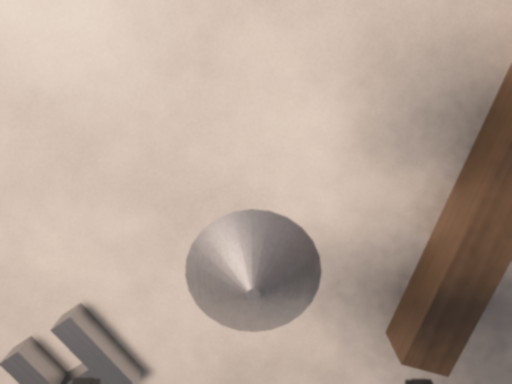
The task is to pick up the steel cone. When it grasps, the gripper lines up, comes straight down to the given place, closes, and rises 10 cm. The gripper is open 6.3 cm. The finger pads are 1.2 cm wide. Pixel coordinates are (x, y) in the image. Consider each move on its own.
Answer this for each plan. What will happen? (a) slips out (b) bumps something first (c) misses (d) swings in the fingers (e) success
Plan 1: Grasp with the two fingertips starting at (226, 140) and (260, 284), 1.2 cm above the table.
b
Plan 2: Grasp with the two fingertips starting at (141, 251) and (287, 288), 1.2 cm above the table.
a
